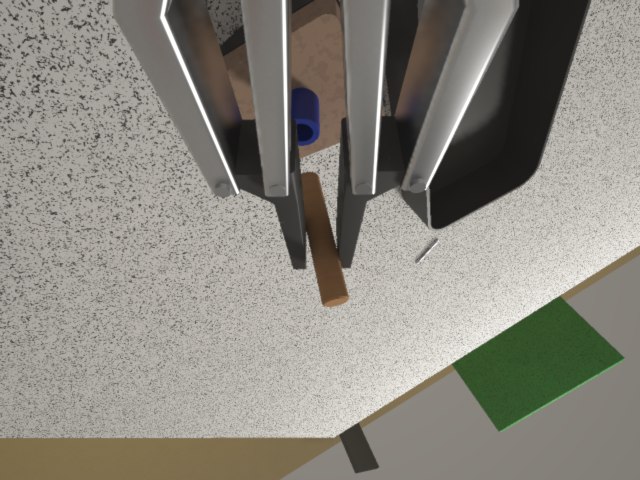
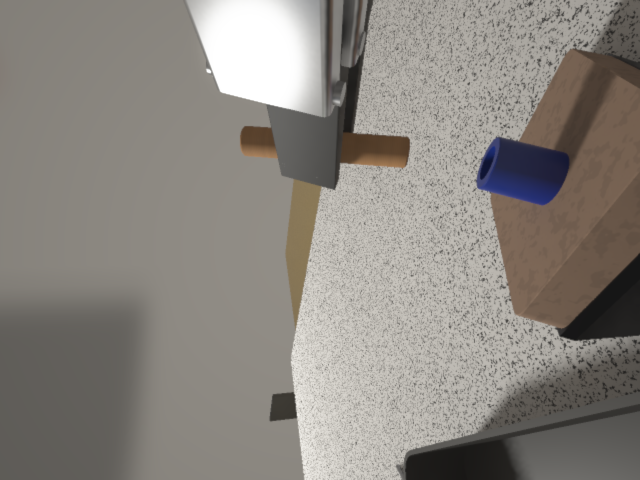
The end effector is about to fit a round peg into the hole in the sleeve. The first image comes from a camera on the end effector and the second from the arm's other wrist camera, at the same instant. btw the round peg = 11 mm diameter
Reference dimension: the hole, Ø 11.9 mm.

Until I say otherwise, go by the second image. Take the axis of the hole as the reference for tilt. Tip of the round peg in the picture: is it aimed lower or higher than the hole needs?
higher
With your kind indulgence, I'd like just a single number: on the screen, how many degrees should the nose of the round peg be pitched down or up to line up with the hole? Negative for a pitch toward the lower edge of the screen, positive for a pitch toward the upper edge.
-9.7°
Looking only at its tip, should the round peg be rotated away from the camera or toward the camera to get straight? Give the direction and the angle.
Toward the camera, 4.7°
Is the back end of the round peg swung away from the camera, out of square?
No
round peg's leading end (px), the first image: [307, 178]
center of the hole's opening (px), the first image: [301, 132]
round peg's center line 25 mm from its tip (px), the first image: [317, 224]
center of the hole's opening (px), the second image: [487, 163]
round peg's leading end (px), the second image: [407, 152]
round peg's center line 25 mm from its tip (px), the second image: [338, 147]
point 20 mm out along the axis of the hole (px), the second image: [431, 149]
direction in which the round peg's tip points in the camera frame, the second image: [0.99, 0.10, -0.09]
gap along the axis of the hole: 28 mm
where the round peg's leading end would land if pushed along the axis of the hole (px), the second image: [484, 172]
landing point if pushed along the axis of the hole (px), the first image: [307, 135]
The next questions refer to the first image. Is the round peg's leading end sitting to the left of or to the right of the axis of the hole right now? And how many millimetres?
3 mm right
